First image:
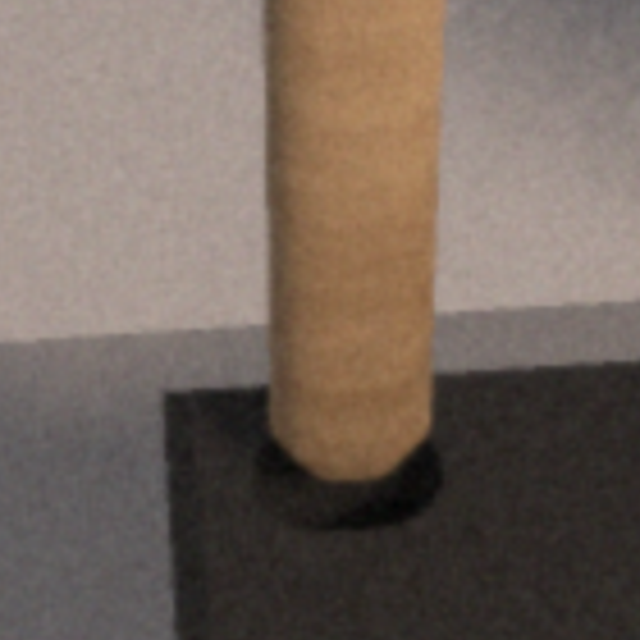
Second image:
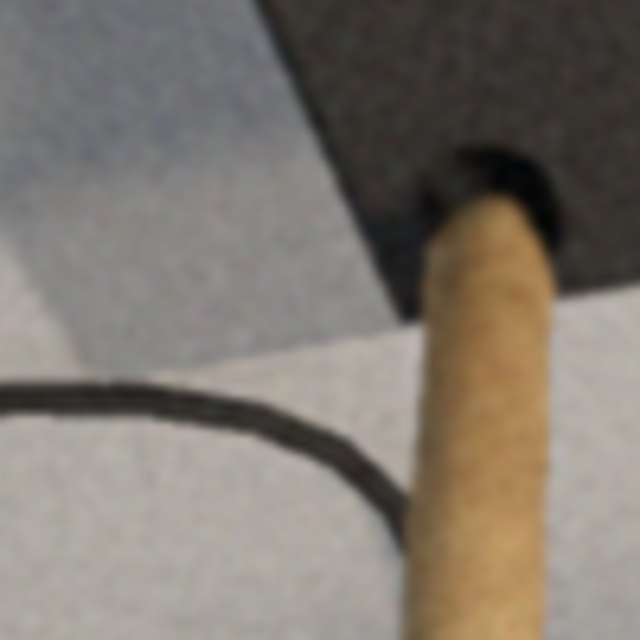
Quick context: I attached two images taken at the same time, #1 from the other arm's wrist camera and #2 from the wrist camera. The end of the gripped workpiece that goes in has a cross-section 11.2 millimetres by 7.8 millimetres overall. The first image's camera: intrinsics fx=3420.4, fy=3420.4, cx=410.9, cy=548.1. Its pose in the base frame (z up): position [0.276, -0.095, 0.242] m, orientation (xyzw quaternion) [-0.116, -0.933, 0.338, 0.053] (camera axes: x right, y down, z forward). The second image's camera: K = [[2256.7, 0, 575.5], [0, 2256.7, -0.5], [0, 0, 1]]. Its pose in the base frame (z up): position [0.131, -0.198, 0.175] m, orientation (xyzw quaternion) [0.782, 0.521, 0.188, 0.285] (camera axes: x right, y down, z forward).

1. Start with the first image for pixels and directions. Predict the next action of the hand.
It's lined up and straight, so slide it straight in.
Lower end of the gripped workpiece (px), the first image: [349, 454]
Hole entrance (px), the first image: [348, 475]
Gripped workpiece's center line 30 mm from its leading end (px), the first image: [353, 140]
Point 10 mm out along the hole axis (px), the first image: [348, 379]
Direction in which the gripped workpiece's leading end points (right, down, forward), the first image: [-0.02, 0.65, 0.76]
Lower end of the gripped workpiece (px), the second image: [493, 232]
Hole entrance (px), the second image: [491, 209]
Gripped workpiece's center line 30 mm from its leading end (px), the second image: [475, 581]
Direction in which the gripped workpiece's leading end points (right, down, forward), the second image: [0.01, -0.64, 0.77]
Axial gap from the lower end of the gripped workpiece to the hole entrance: 2.4 mm
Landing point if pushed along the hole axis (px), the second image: [494, 208]
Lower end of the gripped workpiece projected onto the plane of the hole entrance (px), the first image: [349, 477]
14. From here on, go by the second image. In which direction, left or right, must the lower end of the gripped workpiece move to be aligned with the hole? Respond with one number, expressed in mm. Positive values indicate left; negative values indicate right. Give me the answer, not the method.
0.2
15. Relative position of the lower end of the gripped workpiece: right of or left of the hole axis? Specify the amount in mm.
Right, 0.2 mm
